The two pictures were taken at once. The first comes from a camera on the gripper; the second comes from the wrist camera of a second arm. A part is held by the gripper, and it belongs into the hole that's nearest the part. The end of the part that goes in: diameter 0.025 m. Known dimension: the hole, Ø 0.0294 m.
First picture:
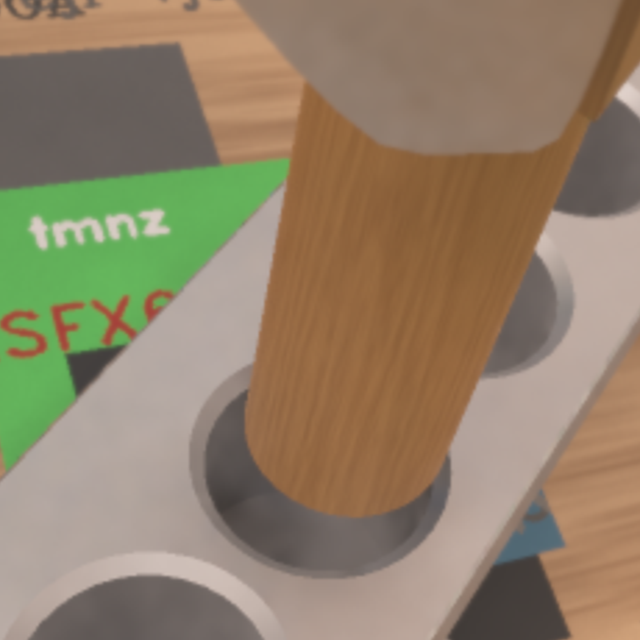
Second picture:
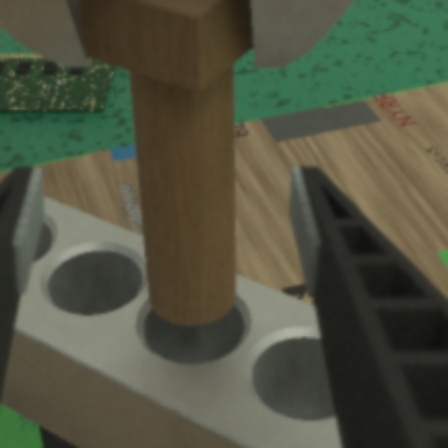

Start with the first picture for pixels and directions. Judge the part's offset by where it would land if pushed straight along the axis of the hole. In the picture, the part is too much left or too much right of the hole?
Too much right

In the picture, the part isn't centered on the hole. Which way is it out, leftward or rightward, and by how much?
Rightward, 2 mm

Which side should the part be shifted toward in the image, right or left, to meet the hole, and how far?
Left, 2 mm
